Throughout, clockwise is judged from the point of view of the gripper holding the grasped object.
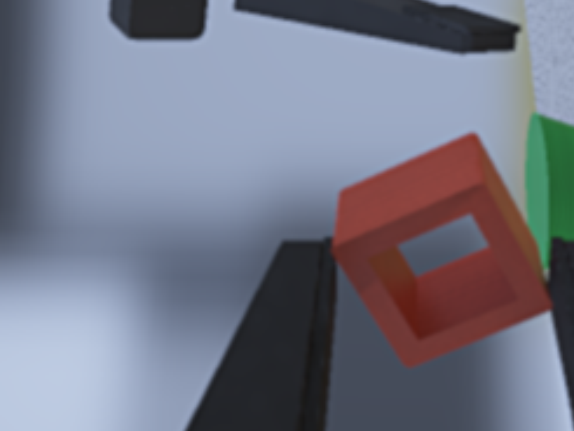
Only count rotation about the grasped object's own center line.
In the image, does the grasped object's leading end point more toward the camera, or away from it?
away
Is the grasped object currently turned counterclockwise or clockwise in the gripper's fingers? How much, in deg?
counterclockwise, 27°
